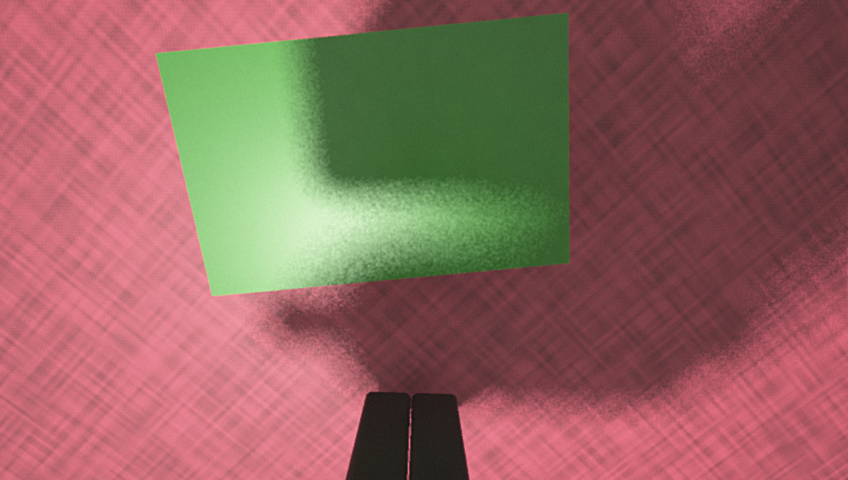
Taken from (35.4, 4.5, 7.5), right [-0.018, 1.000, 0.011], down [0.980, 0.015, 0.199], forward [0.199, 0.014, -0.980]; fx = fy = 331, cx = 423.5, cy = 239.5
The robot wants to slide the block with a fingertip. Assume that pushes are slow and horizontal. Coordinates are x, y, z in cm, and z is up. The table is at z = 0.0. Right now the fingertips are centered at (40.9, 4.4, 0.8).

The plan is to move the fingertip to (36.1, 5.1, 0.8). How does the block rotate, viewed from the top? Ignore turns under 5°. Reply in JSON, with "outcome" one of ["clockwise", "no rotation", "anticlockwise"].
{"outcome": "anticlockwise"}

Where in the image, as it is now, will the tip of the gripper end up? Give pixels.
(446, 207)
